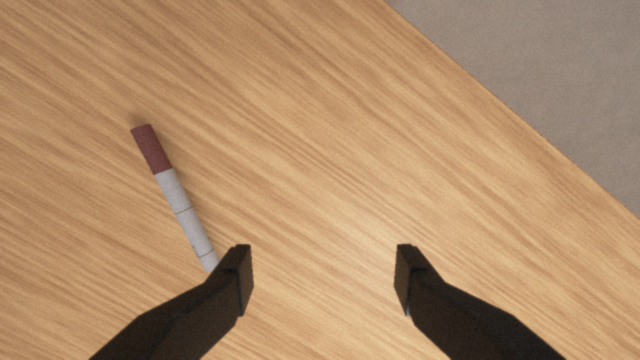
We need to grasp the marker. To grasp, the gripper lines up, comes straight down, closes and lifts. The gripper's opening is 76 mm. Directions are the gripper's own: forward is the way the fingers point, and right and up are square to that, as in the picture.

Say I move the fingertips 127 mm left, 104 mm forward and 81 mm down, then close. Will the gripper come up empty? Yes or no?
Yes
